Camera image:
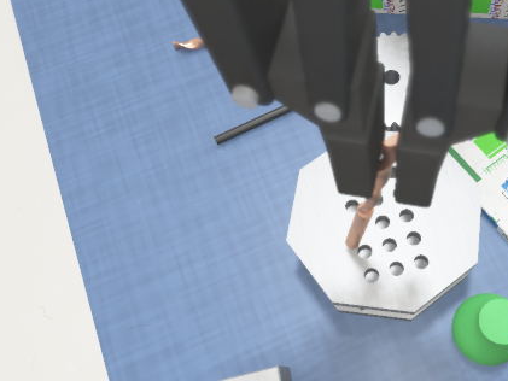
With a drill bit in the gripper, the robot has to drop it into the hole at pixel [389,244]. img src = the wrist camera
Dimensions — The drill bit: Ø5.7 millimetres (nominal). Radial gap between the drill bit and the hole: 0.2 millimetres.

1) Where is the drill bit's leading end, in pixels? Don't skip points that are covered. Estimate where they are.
(352, 242)
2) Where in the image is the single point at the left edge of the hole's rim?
(382, 245)
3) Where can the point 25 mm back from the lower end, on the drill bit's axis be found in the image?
(361, 220)
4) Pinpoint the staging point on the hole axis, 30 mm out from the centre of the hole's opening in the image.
(389, 219)
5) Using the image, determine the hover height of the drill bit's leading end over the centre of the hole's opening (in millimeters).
3.5
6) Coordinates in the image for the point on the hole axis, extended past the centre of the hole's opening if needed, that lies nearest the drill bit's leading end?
(389, 242)
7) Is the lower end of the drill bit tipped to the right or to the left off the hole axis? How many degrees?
11.5° left
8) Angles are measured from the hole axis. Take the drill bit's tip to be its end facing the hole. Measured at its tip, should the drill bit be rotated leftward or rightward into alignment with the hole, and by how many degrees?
Rightward, 11.5°
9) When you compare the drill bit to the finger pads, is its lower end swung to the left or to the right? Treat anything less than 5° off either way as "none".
left
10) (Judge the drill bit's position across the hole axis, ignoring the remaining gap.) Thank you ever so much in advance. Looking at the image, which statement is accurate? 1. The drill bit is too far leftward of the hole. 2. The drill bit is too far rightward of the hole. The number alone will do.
1
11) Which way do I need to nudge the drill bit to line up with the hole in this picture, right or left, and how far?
Right, 14.9 mm
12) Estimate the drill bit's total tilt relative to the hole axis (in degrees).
11.5
